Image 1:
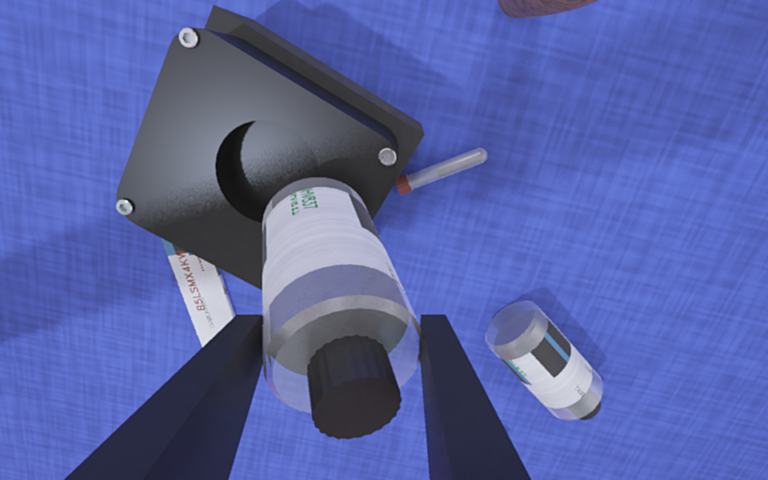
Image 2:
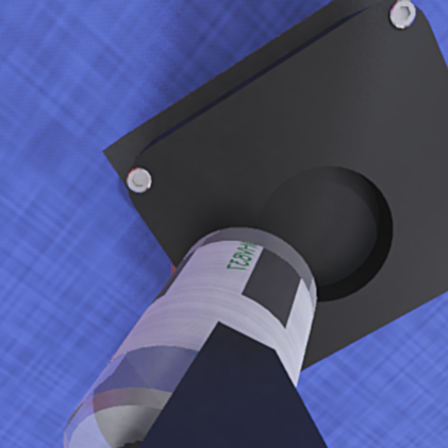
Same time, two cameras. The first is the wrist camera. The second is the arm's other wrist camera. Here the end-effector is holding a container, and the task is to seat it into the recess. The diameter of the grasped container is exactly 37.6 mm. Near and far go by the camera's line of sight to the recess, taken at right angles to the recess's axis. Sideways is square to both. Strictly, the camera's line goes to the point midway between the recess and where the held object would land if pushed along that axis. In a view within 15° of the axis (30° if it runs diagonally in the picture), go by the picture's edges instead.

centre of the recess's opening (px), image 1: [267, 174]
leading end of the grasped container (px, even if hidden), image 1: [316, 223]
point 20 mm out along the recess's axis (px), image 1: [249, 187]
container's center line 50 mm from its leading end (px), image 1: [336, 312]
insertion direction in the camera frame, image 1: [0.04, -0.35, 0.94]
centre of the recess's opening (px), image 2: [324, 237]
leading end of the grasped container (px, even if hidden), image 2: [247, 288]
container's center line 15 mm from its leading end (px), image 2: [234, 317]
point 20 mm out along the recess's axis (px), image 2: [340, 257]
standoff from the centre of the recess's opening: 13 mm
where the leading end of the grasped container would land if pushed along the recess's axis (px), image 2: [244, 273]
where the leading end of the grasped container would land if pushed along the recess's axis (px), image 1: [322, 212]
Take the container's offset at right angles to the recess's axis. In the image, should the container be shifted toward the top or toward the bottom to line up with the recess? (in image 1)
Toward the top
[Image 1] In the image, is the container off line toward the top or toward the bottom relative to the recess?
Toward the bottom
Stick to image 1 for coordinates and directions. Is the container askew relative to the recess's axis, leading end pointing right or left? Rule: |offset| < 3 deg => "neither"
left
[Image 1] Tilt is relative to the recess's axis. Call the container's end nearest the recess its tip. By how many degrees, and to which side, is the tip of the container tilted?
16° to the left
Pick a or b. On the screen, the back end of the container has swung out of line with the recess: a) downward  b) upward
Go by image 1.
a
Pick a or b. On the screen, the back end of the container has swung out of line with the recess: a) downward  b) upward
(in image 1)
a
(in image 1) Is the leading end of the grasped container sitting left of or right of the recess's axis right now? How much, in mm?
right, 20 mm
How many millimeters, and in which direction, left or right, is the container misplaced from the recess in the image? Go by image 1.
20 mm, right
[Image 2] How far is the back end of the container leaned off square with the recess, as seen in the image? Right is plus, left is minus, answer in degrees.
-19°
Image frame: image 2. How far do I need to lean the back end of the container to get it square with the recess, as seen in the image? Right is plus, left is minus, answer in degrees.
19°
